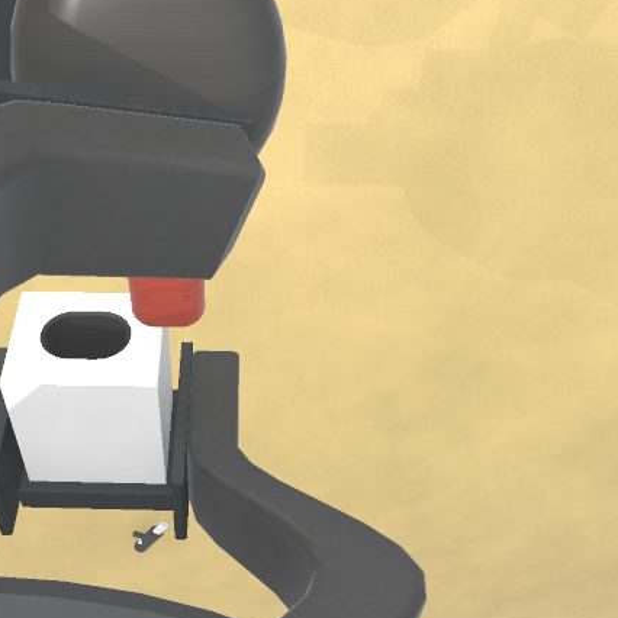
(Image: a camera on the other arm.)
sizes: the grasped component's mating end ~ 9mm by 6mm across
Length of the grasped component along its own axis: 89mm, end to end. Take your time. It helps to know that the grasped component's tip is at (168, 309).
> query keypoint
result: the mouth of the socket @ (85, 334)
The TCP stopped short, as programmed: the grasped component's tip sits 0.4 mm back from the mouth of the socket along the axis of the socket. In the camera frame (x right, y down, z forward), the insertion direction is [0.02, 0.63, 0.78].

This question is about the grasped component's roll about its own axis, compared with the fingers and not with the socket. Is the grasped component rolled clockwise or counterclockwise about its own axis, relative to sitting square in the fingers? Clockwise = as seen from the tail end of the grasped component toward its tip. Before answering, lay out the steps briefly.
Across its tip, its midline runs from (134, 308) to (202, 309)
Square in the fingers, that would run from (135, 317) to (201, 301)
So it's rolled about 19° clockwise
Answer: clockwise
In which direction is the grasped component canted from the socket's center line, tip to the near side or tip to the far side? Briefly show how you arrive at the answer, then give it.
If it were straight, the grasped component would be seen about 46° from end-on
It's seen about 40° from end-on
Its tail end leans 46 - 40 = 6° to the near side, so its tip points to the far side
Answer: far side
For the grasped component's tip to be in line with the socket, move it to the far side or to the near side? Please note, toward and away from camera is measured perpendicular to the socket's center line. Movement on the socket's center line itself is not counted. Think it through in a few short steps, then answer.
Tip at (168, 309), socket at (85, 334)
Gap along the axis ≈ 0.4 mm
Pushed straight in, it lands at (168, 311)
Its miss has a component of 13.5 px to the far side
Scale that way ≈ 5.82 px/mm
Offset = 13.5 / 5.82 = 2.3 mm
Answer: near side
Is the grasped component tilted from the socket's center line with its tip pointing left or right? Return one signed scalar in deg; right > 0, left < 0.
+1
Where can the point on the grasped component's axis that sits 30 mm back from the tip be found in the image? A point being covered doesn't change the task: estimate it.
(152, 101)
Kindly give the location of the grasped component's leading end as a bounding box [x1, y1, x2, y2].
[134, 291, 202, 327]
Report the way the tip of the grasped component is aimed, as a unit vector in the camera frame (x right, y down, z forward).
[0.02, 0.56, 0.83]
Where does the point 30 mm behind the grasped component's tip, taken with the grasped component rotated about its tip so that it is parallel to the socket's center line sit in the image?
(153, 85)
